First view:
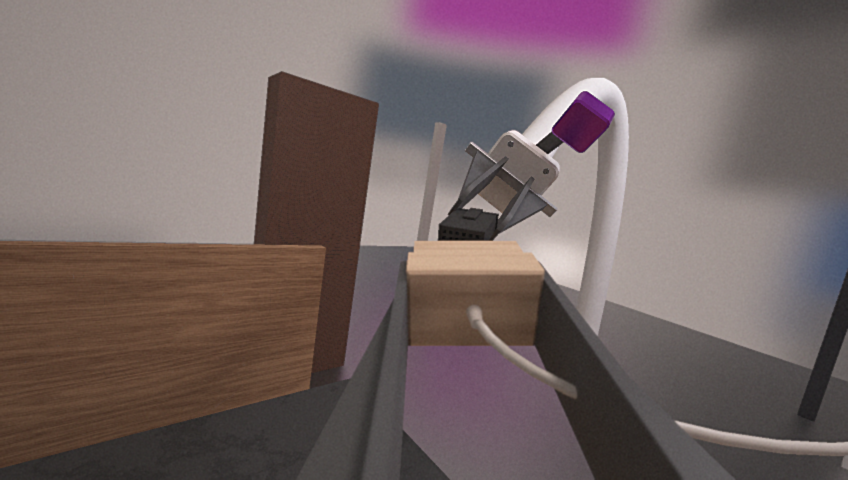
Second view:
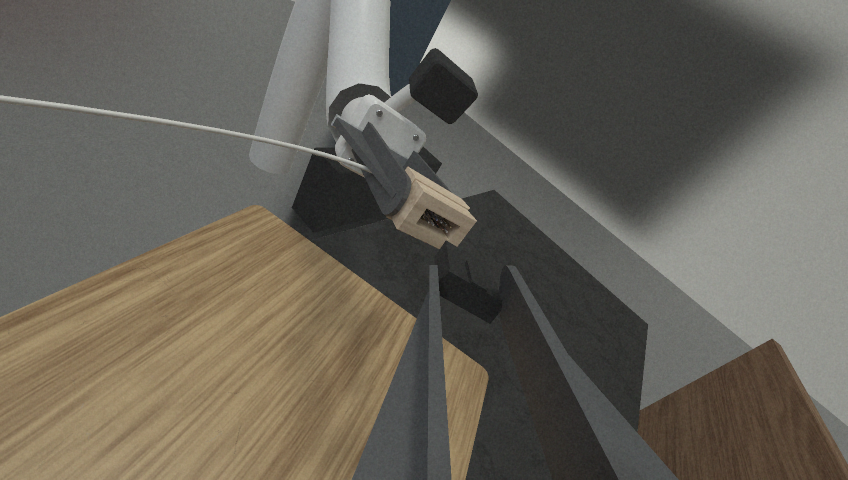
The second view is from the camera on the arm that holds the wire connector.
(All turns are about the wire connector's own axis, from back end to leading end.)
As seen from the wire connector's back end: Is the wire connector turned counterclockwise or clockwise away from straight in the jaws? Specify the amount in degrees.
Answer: clockwise, 32°
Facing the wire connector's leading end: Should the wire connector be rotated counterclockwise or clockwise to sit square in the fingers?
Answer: clockwise
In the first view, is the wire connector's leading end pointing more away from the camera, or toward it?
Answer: toward
